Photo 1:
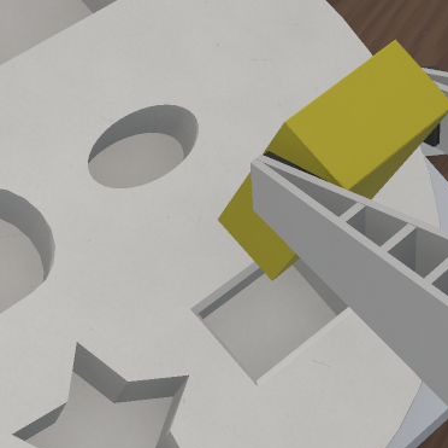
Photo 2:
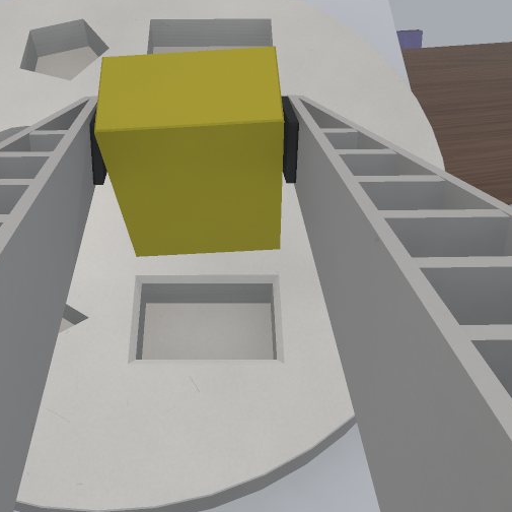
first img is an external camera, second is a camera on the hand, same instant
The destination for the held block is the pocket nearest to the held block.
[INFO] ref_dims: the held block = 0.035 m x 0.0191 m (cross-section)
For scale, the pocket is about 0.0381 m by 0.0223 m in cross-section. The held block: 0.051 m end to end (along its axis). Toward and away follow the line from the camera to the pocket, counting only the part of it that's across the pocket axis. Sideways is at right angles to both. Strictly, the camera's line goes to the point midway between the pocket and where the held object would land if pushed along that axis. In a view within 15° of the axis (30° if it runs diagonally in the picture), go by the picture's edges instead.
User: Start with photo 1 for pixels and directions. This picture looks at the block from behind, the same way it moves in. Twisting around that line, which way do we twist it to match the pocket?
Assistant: Clockwise.
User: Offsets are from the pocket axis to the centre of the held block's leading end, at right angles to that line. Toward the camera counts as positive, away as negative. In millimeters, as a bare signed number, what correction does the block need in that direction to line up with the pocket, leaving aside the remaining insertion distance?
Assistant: 3.5
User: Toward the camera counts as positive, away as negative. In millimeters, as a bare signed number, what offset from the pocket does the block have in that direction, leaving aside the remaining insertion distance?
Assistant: -3.5
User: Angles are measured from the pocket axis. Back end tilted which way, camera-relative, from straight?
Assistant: Toward the camera.
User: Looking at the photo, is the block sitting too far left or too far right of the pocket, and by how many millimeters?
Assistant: Too far left, 11.3 mm
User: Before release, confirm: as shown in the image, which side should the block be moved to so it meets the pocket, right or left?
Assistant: Right
